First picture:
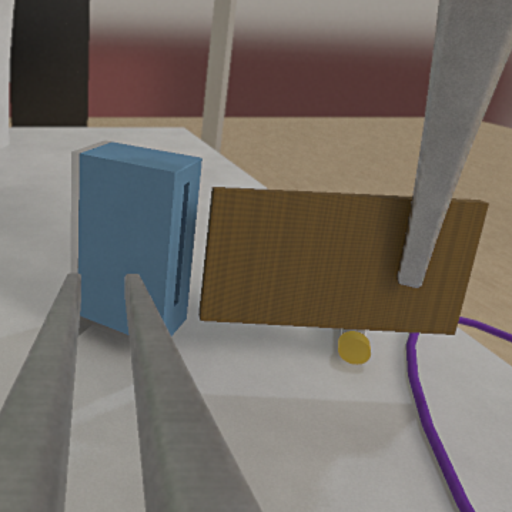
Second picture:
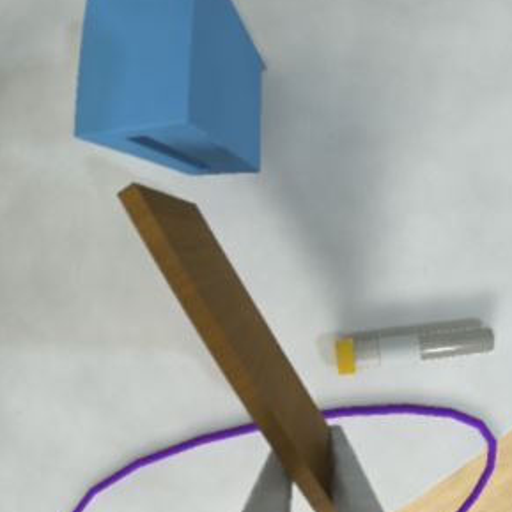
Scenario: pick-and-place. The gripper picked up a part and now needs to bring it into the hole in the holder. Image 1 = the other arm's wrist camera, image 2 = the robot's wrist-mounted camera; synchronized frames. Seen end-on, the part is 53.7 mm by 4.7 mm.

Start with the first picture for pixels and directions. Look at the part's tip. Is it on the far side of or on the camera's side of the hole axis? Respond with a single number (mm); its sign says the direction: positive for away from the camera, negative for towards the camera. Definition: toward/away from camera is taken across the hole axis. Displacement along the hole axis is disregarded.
-3.7
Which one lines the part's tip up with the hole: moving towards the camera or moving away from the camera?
Away
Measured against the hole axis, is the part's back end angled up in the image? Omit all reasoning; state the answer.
Yes
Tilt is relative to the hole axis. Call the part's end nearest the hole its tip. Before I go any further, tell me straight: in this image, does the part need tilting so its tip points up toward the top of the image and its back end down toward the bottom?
Yes
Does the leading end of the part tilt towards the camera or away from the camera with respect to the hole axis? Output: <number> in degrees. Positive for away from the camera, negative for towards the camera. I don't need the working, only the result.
-28
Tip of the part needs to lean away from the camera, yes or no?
Yes
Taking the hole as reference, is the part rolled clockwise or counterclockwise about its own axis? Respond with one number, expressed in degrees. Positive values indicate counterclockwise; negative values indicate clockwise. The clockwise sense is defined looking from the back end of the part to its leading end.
-4
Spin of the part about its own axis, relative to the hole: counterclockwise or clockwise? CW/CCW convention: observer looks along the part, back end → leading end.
Clockwise
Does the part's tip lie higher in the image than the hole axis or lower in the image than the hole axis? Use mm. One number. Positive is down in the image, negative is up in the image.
0.8
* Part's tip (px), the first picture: (205, 255)
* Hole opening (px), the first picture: (181, 246)
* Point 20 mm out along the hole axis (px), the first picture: (229, 259)
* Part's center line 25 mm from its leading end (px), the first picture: (271, 258)
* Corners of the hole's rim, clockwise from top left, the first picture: (184, 184), (189, 181), (178, 302), (173, 307)
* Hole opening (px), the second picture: (178, 155)
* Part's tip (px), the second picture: (163, 199)
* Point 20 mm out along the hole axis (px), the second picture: (177, 229)
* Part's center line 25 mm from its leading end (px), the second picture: (210, 278)
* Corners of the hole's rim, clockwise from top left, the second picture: (124, 138), (145, 135), (214, 168), (200, 169)
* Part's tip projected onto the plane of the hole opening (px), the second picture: (164, 156)
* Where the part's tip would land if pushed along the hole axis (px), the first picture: (177, 247)
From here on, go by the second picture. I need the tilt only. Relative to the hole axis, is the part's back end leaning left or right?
Right
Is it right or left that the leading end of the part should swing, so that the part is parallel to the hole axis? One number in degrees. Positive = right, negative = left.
28
